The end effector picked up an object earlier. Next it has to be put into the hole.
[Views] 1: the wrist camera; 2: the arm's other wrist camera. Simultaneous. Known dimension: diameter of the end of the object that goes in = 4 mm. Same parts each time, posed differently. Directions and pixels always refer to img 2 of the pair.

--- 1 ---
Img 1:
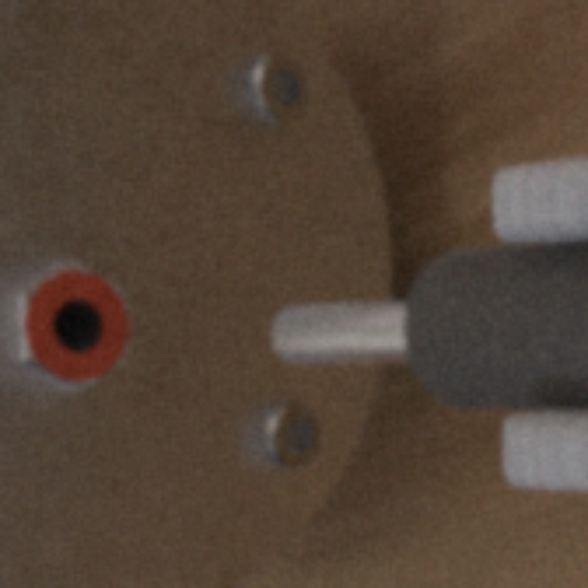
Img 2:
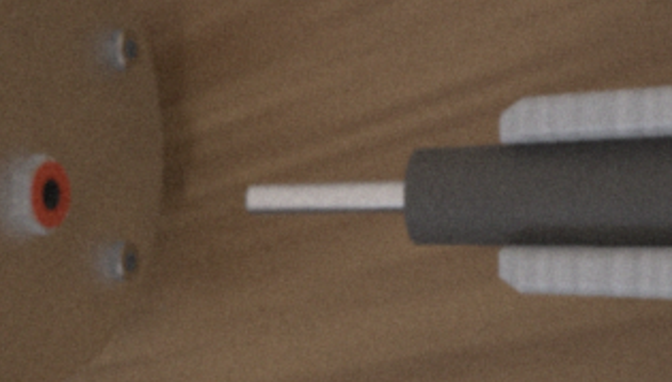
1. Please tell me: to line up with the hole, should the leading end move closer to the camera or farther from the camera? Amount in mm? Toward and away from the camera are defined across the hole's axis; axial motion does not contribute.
0.9 mm closer

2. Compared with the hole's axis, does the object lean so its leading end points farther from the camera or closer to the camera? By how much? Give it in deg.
1 deg closer
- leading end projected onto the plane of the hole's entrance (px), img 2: (55, 199)

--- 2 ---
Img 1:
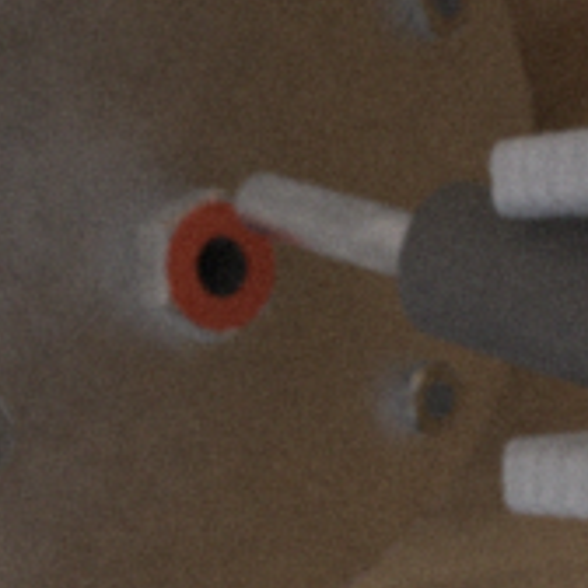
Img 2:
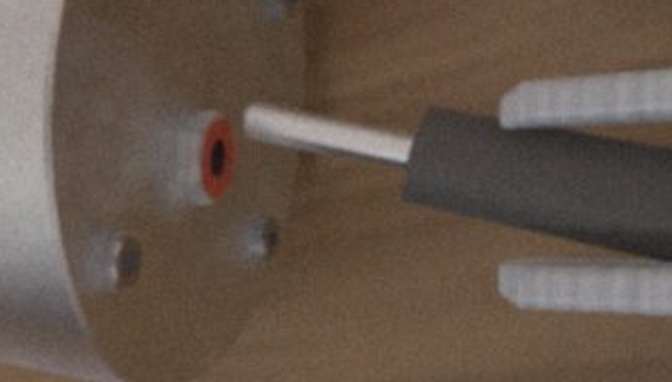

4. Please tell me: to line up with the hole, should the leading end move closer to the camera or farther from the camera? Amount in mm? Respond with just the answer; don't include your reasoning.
0.7 mm closer

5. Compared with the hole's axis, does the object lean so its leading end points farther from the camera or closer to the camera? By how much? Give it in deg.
5 deg closer
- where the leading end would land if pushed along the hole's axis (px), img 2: (223, 117)

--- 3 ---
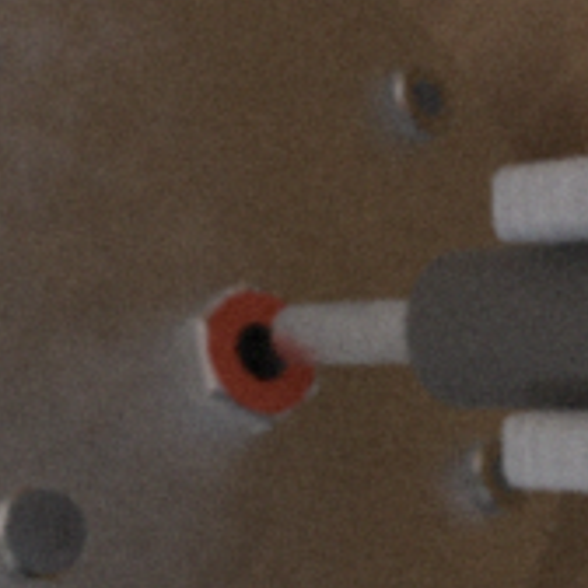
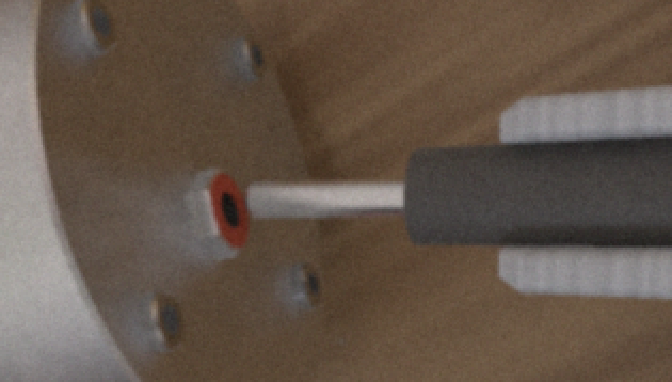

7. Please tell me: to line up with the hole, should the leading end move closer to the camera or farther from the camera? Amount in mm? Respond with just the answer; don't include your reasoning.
1.1 mm closer
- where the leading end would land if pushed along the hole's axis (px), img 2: (232, 204)

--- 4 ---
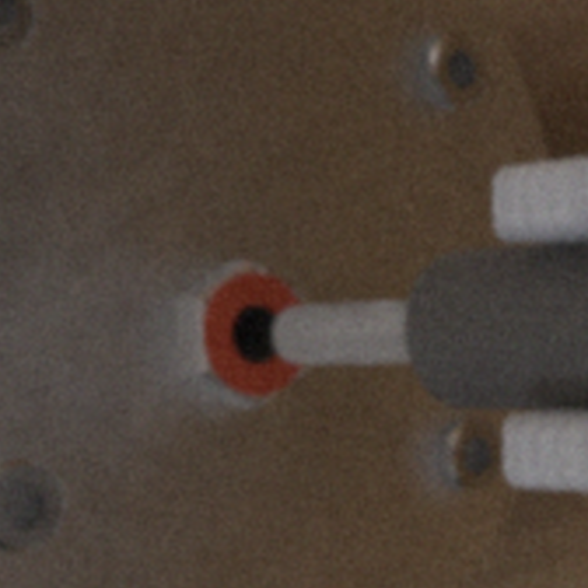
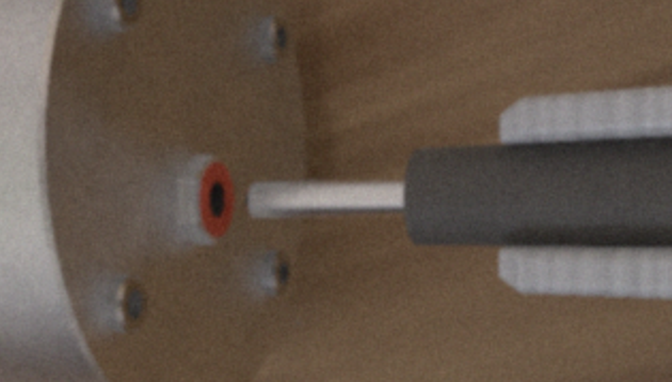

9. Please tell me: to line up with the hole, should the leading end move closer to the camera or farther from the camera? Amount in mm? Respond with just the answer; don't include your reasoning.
0.1 mm closer

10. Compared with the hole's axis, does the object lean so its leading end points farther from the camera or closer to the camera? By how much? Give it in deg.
0 deg
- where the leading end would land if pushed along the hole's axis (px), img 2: (217, 200)

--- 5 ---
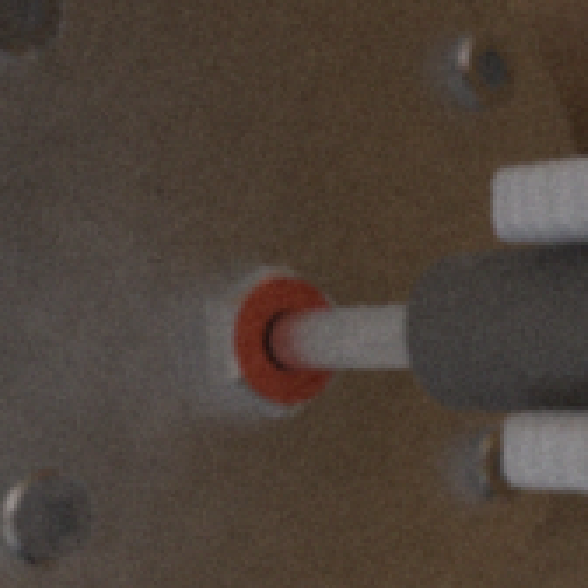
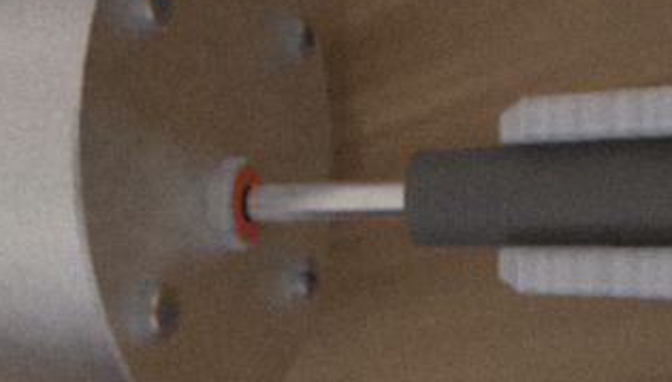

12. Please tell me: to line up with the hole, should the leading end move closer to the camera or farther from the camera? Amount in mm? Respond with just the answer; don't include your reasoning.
0.1 mm closer

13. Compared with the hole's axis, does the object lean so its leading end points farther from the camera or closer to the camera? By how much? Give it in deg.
0 deg
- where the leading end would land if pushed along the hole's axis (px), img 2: (248, 203)
